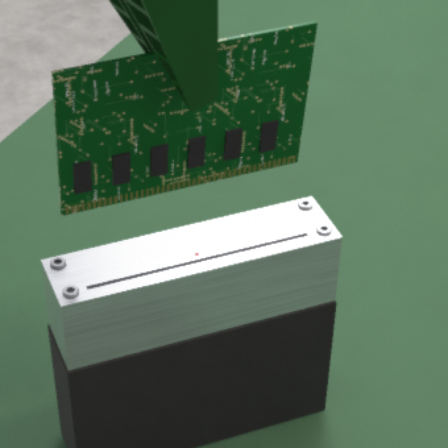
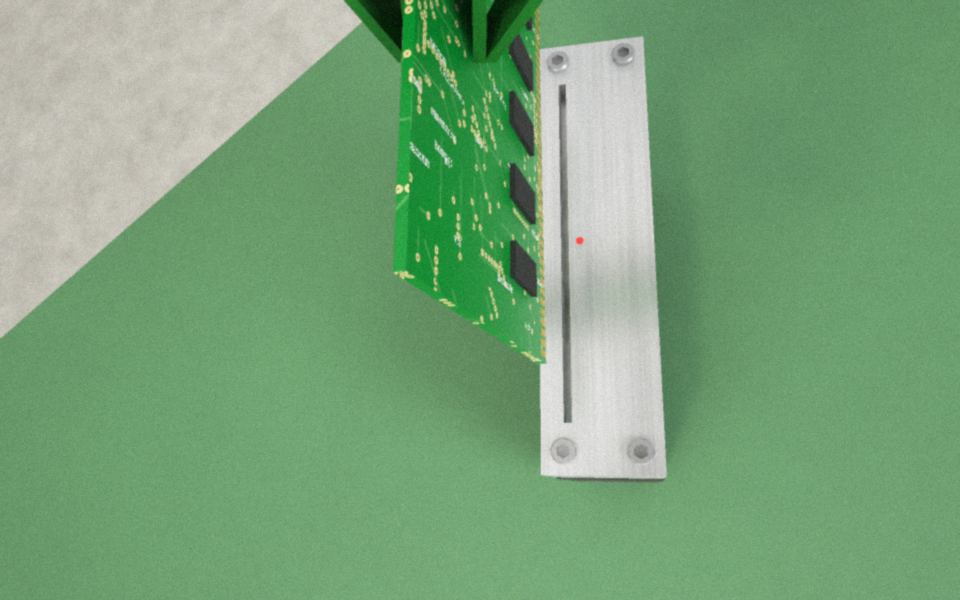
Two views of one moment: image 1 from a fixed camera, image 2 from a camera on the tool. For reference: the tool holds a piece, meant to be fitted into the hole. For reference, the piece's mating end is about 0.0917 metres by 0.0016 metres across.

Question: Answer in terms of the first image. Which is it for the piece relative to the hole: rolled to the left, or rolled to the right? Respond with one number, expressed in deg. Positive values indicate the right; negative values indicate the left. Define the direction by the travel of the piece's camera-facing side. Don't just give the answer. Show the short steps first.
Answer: Across its leading end, its midline runs from (67, 213) to (290, 162)
Matched to the hole, that would run from (67, 212) to (291, 163)
So it's rolled about 1° to the right
Answer: +1
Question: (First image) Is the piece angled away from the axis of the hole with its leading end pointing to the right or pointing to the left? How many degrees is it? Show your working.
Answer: Leading end at (182, 187)
30 mm back along its center line: (185, 122)
If it were straight, that would be at (181, 117)
The difference has a component of 3.9 px to the right
At about 2.89 px/mm, that's 3.9 / 2.89 = 1.3 mm
Its top leans asin(1.3 / 30) = 2° that way, so its leading end points to the left
Answer: left, 2°
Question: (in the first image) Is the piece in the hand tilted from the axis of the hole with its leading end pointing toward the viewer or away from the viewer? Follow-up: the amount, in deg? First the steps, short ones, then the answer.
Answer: If it were straight, the piece would be seen about 54° from end-on
It's seen about 48° from end-on
Its top leans 54 - 48 = 6° toward the viewer, so its leading end points away from the viewer
Answer: away, 6°
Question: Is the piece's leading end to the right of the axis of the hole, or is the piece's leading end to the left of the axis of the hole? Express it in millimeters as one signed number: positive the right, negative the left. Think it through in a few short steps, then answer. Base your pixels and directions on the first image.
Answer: Leading end at (182, 187), hole at (200, 260)
Gap along the axis ≈ 38.1 mm
Pushed straight in, it lands at (183, 266)
Its miss has a component of 16.7 px to the left
Scale that way ≈ 2.57 px/mm
Offset = 16.7 / 2.57 = 6.5 mm
Answer: -6.5
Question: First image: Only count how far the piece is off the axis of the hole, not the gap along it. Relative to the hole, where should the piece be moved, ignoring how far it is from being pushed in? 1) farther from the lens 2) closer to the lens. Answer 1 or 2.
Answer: 1
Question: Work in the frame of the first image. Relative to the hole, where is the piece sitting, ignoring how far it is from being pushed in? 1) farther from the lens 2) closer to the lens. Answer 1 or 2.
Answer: 2
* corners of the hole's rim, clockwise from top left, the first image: (90, 285), (302, 233), (304, 236), (92, 288)
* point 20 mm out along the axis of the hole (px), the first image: (200, 219)
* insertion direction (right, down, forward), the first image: [-0.01, 0.73, 0.68]
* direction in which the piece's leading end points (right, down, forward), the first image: [-0.05, 0.66, 0.75]
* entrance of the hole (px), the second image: (564, 241)
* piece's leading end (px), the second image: (538, 146)
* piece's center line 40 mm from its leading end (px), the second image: (471, 29)
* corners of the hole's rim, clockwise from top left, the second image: (558, 90), (566, 89), (572, 415), (563, 415)
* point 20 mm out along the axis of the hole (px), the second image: (555, 212)
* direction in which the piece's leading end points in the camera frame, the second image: [0.34, 0.25, 0.91]
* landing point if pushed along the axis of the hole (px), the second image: (559, 215)
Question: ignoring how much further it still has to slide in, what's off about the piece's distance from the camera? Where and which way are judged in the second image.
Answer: it's too far
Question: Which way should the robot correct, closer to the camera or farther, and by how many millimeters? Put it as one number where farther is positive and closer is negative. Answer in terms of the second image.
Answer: -7.5 mm
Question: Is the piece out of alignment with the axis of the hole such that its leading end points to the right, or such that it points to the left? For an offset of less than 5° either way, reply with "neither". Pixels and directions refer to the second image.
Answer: right
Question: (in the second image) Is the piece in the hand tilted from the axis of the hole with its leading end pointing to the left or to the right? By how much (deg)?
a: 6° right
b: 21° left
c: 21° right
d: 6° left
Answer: a
